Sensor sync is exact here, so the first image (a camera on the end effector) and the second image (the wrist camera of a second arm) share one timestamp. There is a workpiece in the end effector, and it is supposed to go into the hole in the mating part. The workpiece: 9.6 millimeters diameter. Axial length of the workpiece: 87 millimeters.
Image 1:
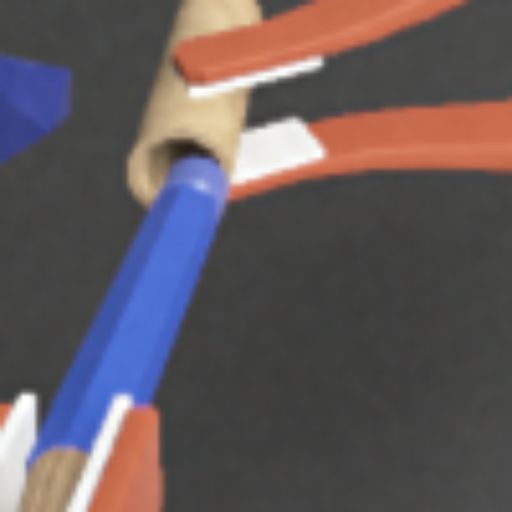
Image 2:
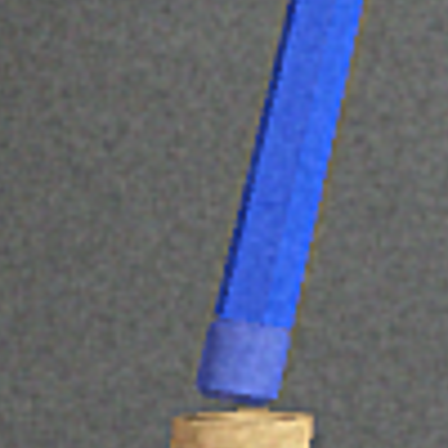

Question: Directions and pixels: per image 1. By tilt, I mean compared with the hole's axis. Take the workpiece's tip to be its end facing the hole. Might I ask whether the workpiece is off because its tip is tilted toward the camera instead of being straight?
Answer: No
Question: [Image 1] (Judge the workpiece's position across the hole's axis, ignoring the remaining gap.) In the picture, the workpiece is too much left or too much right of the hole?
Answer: Too much right
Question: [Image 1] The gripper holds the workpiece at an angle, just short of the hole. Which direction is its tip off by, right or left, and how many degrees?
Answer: Right, 5 degrees
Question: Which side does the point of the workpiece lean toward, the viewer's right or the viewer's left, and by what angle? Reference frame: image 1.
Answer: The viewer's right, 5°
